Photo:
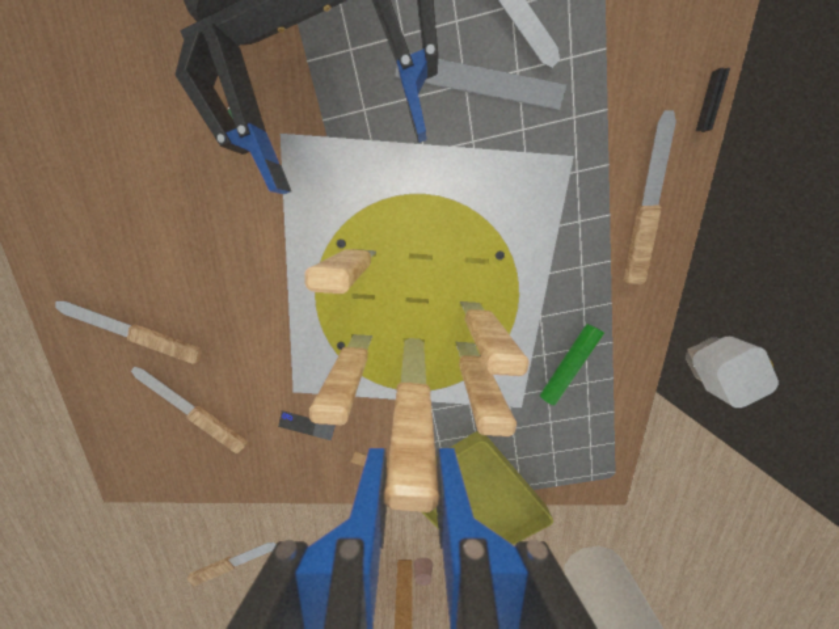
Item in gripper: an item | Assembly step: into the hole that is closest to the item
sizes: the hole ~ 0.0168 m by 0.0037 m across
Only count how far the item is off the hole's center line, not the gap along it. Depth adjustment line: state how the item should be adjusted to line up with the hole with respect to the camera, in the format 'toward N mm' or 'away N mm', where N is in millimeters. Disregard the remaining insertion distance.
away 1.8 mm
